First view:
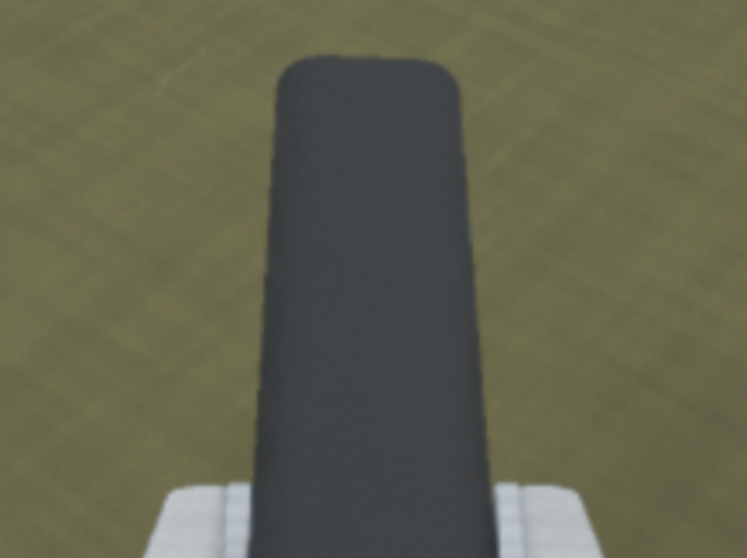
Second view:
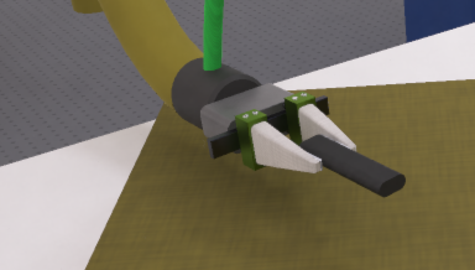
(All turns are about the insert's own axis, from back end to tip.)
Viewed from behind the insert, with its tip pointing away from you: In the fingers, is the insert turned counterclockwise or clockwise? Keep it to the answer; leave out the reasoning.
clockwise
